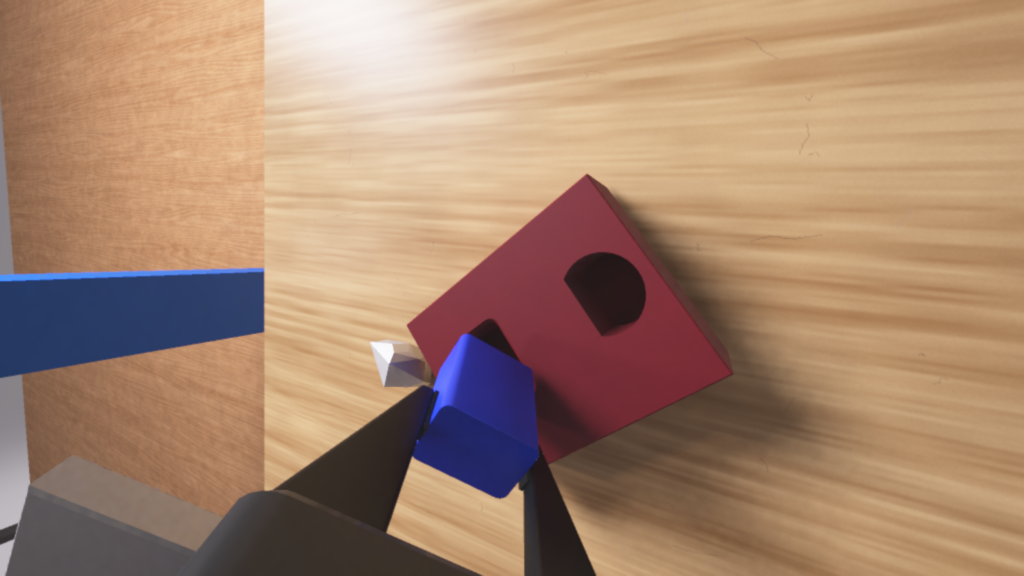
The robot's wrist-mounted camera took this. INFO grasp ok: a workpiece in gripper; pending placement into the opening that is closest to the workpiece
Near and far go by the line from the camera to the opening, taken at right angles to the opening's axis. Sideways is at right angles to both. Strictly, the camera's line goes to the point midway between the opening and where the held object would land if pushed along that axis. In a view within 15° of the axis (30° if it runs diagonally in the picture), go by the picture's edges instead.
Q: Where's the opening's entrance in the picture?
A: (493, 367)
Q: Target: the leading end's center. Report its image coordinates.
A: (486, 372)
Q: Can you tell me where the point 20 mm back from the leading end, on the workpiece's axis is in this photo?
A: (481, 404)
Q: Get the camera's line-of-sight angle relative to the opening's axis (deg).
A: 32.8
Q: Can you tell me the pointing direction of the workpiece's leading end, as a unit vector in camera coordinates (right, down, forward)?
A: [0.01, -0.33, 0.94]
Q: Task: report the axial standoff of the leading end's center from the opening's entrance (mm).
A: 9
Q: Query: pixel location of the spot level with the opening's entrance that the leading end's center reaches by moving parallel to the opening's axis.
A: (497, 366)
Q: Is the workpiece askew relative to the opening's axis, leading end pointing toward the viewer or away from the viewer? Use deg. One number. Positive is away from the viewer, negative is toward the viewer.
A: 14.6
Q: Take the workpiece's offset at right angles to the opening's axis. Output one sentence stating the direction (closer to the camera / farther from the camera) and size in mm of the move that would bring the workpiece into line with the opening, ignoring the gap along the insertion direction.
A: Move it 2 mm farther from the camera.
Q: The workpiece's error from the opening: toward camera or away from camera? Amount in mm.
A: Toward camera, 2 mm.
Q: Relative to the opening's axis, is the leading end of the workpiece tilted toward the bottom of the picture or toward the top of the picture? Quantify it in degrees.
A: 25.5° up
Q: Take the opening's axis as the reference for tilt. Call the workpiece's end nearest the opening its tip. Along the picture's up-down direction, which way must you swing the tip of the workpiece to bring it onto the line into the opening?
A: Downward
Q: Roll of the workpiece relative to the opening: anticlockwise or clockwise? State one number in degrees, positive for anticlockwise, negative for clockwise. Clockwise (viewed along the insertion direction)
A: 18.7
